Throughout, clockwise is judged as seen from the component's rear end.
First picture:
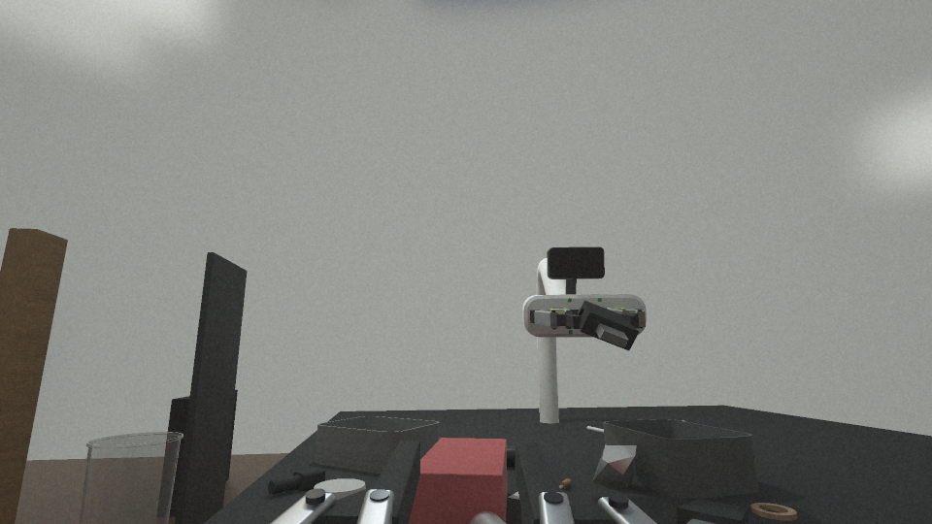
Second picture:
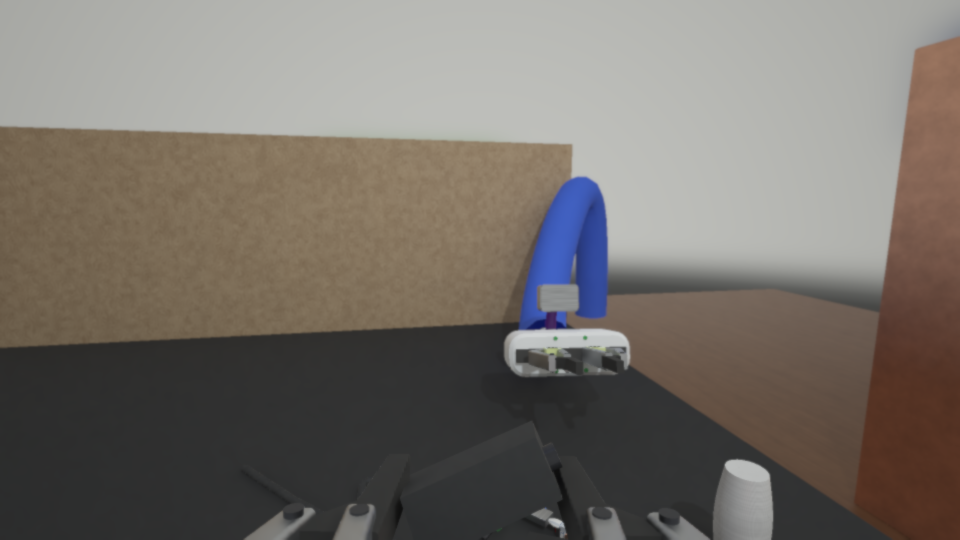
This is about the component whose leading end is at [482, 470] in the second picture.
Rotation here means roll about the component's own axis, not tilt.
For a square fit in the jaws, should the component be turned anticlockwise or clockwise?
Clockwise

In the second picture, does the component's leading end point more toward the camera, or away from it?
Away
